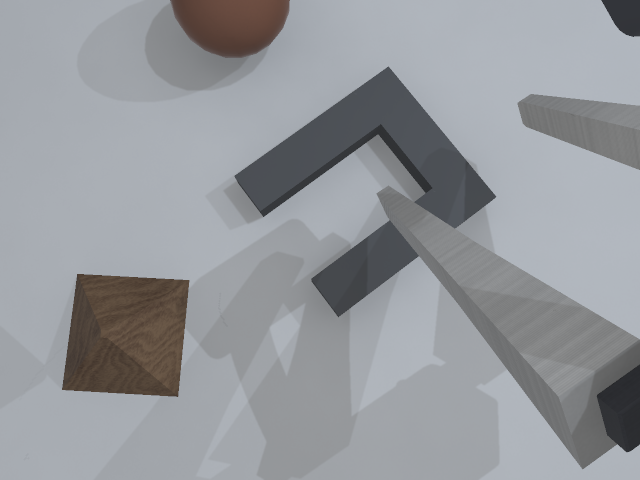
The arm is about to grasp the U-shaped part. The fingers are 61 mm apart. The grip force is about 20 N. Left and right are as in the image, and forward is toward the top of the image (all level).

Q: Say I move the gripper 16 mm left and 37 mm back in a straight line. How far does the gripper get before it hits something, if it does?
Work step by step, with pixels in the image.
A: Path of the gripper's tip: (456, 154) to (418, 248)
Height above the table: 35 mm to 35 mm
Nothing is in the way.
Answer: All the way
